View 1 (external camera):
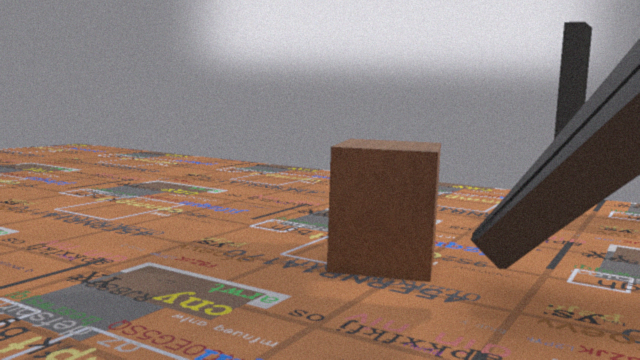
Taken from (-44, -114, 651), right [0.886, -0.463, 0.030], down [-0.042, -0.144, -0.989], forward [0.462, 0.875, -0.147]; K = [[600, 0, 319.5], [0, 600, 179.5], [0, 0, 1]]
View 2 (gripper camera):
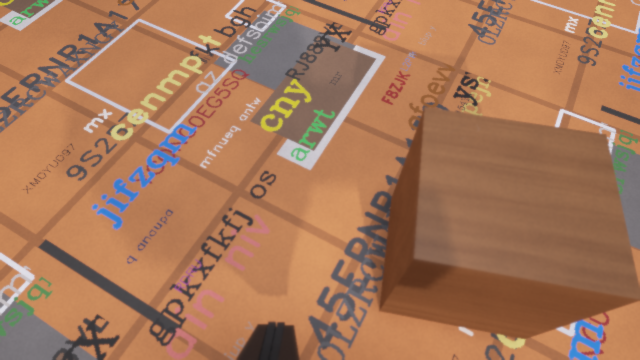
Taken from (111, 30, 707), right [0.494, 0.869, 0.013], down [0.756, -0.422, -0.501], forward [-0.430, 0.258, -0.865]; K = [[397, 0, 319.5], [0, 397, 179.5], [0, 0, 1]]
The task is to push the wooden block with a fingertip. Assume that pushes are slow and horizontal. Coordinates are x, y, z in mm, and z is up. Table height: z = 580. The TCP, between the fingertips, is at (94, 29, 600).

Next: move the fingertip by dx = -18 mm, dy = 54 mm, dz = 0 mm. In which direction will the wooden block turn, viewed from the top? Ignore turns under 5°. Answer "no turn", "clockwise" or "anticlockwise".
clockwise
